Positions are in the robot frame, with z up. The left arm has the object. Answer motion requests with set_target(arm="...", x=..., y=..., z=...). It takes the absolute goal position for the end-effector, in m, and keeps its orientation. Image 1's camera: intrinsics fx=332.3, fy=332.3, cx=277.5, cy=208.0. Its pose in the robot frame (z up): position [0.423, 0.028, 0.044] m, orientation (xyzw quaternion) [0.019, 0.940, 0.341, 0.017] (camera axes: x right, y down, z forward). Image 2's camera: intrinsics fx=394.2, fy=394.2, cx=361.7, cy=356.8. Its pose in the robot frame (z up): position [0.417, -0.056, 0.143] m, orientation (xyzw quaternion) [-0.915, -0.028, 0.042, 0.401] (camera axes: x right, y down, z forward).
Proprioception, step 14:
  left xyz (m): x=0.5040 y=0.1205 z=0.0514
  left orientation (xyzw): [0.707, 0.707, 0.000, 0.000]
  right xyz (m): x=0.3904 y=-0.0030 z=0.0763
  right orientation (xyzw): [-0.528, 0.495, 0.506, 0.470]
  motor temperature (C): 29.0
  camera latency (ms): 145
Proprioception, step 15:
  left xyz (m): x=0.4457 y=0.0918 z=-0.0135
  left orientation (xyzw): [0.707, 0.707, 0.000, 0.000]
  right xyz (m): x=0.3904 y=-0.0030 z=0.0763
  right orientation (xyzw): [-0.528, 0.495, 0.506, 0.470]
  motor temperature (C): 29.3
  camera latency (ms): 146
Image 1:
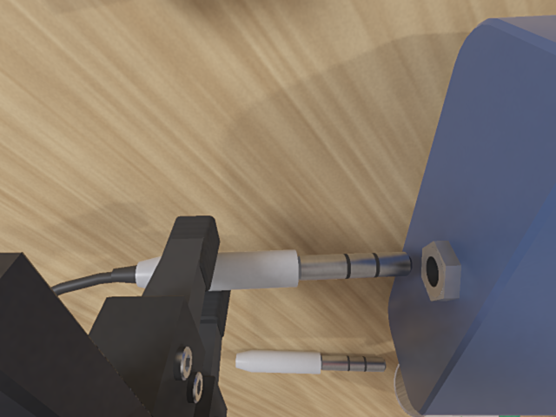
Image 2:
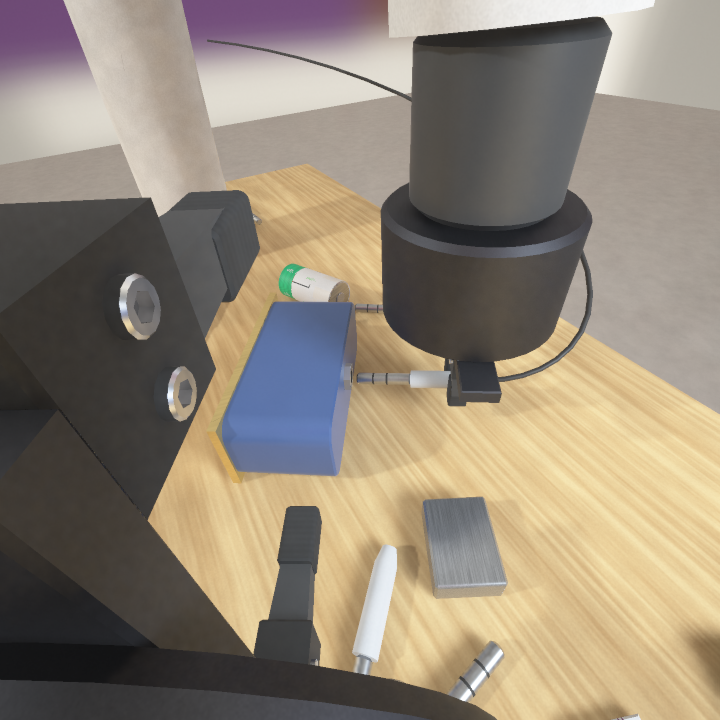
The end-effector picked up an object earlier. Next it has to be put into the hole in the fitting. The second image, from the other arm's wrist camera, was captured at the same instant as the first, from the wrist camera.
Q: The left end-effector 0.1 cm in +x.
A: set_target(arm="left", x=0.4467, y=0.0918, z=-0.0135)
